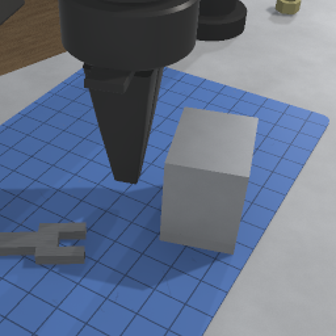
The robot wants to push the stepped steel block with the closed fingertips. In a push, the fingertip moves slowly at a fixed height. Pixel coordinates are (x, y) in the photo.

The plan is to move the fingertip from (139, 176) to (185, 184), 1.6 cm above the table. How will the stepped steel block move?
It slides along with almost no turn.
